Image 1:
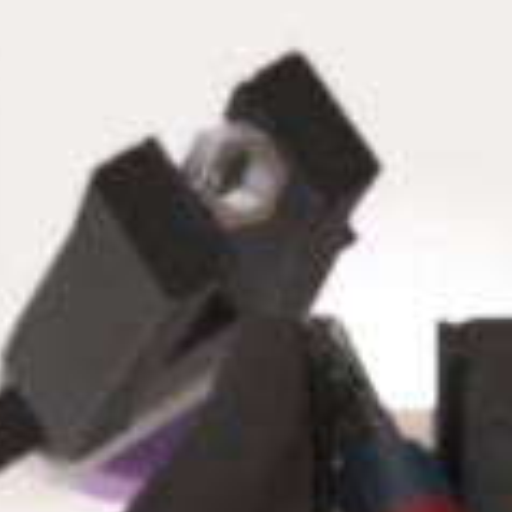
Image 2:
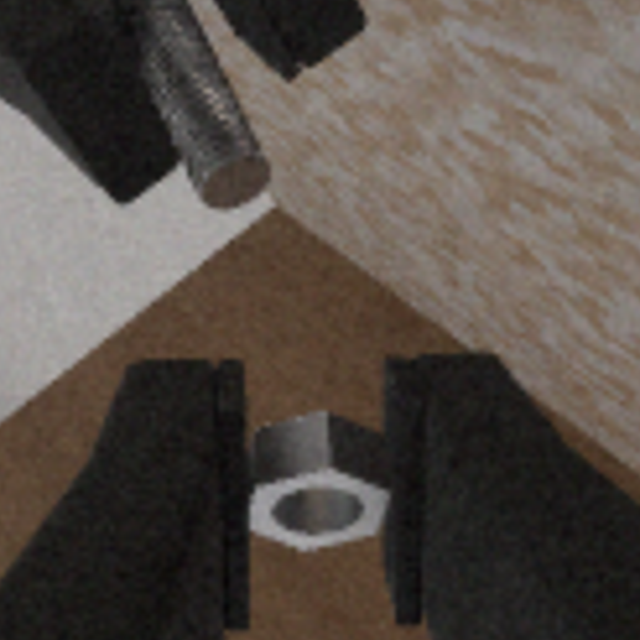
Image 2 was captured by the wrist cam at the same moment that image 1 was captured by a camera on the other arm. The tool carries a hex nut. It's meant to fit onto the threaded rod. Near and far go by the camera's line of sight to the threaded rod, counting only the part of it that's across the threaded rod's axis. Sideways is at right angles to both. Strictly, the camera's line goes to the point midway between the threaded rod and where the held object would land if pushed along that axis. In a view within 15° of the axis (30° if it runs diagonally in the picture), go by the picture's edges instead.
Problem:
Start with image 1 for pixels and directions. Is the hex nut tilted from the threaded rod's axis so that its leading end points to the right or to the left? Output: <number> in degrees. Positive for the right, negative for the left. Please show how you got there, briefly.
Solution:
Leading end at (244, 181)
10 mm back along its center line: (212, 162)
If it were straight, that would be at (231, 152)
The difference has a component of 21.4 px to the left
At about 6.93 px/mm, that's 21.4 / 6.93 = 3.1 mm
Its back end leans asin(3.1 / 10) = 18° that way, so its leading end points to the right
Final answer: 18
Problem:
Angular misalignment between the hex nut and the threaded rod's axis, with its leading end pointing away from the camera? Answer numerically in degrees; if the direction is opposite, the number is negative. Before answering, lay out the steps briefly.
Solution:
Leading end at (244, 181)
10 mm back along its center line: (212, 162)
If it were straight, that would be at (231, 152)
The difference has a component of 0.2 px further from the camera
At about 6.25 px/mm, that's 0.2 / 6.25 = 0.0 mm
Its back end leans asin(0.0 / 10) = 0° that way
Final answer: 0
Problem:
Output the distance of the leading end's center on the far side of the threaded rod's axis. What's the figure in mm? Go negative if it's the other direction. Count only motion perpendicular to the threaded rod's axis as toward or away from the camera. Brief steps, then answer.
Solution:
Image 1: leading end at (244, 181), threaded rod at (318, 335)
Image 2: leading end at (314, 451), threaded rod at (235, 184)
Let g be the gap along the axis, d the offset away from image 1's camera, and s the offset to the right in image 1
s ≈ -0.7 mm
In image 1 it looks 23.7 mm out along the axis: 0.55 g - 0.84 d = 23.7
In image 2 it looks 26.6 mm out along the axis: 0.78 g - 0.6 d + 0.18 s = 26.6
Solving: g = 25.3 mm, d = -11.6 mm
Final answer: -11.6
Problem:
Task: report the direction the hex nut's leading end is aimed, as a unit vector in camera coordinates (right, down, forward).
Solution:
[0.49, 0.23, -0.84]
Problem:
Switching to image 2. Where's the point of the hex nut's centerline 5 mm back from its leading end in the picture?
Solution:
(316, 495)
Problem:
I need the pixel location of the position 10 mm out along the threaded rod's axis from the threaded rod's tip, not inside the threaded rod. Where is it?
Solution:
(270, 258)
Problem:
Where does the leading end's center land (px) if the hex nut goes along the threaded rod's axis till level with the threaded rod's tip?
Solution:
(228, 262)
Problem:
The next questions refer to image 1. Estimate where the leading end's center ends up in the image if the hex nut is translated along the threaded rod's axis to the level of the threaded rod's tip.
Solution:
(280, 263)
